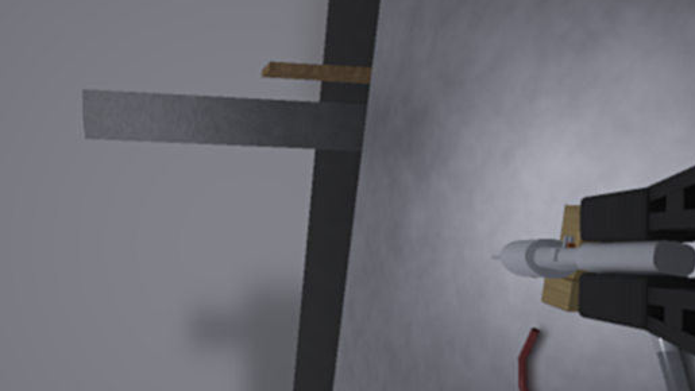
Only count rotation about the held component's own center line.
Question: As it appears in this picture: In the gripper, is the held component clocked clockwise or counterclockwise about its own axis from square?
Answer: Clockwise
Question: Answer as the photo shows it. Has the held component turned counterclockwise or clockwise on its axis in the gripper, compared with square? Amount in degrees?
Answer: Clockwise, 10 deg
